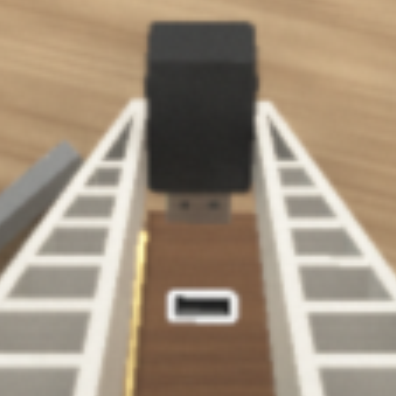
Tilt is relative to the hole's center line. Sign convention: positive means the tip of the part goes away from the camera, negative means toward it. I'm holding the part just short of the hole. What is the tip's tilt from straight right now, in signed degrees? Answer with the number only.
-2
